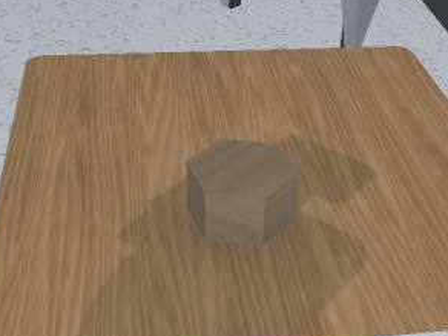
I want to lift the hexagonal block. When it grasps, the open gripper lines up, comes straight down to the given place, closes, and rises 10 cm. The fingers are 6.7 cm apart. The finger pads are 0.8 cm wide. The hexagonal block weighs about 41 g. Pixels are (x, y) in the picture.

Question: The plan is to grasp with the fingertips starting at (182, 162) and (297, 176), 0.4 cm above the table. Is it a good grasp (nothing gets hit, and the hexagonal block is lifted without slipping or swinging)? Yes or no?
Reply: No
